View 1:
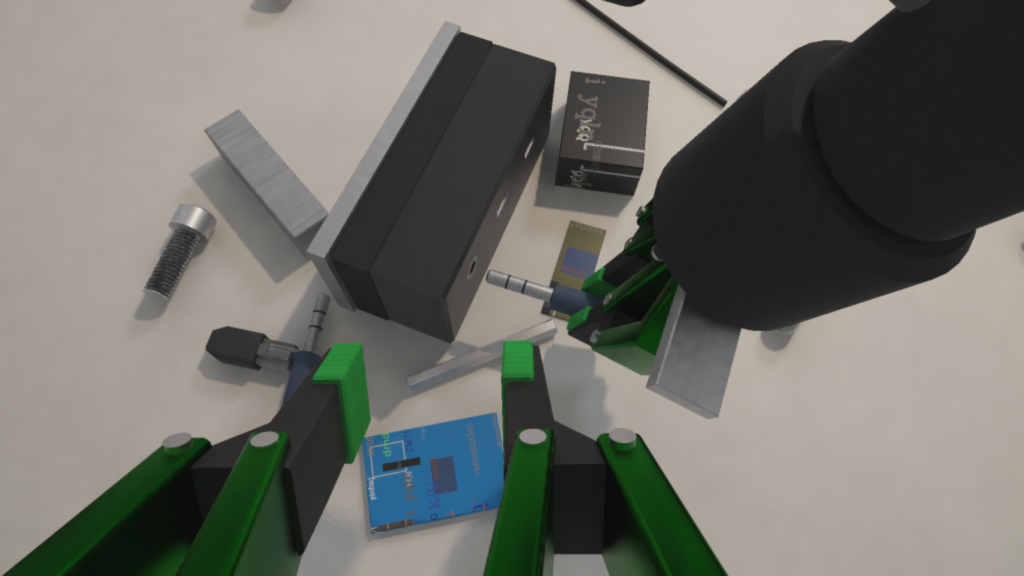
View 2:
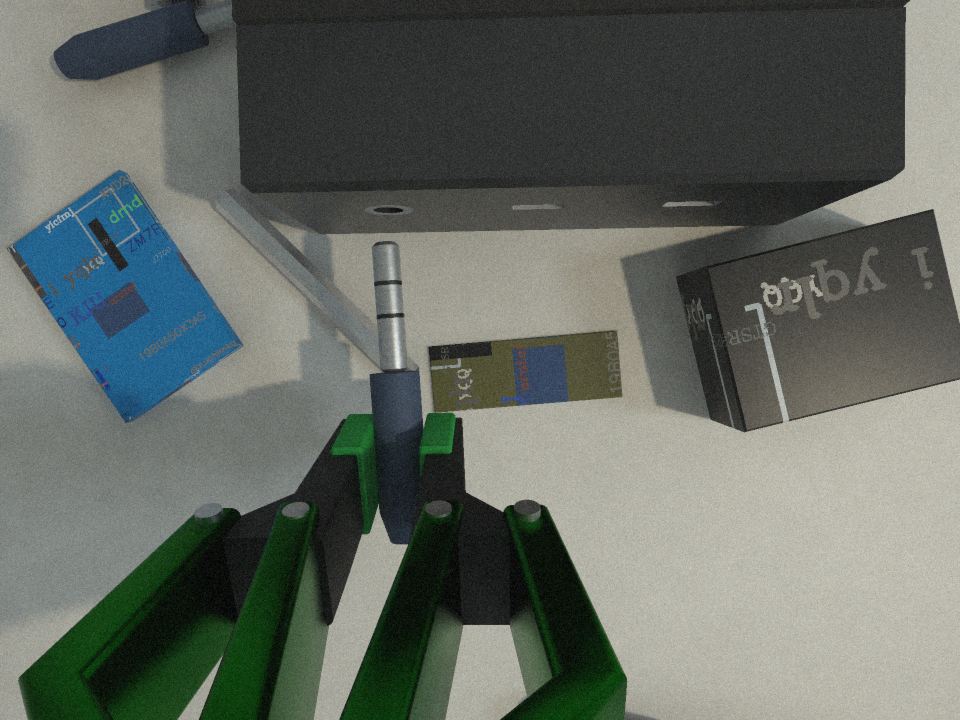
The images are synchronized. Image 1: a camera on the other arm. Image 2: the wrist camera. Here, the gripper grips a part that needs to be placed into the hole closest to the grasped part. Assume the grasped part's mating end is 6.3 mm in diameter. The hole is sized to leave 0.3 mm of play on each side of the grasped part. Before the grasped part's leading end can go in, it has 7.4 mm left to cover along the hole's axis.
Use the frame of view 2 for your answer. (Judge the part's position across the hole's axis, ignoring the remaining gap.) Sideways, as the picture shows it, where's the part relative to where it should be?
Too far left
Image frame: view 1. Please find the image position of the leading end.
(487,275)
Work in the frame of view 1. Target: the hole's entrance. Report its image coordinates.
(472,267)
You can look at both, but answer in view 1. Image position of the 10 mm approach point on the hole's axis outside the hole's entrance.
(493,275)
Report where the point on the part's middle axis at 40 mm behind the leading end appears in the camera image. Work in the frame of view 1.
(576,303)
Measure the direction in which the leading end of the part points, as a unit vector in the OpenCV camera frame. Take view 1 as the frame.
[-0.95, -0.30, 0.12]
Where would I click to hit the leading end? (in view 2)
(385,242)
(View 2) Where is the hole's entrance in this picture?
(388,210)
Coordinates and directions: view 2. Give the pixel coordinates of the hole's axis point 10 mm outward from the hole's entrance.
(389,253)
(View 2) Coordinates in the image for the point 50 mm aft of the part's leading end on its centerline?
(400,458)
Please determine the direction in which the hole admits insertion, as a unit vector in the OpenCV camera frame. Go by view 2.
[-0.02, -1.00, -0.03]
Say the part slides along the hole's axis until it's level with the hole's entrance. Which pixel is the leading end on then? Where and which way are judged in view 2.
(384,210)
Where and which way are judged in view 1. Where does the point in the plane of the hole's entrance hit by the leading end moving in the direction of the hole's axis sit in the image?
(471,269)
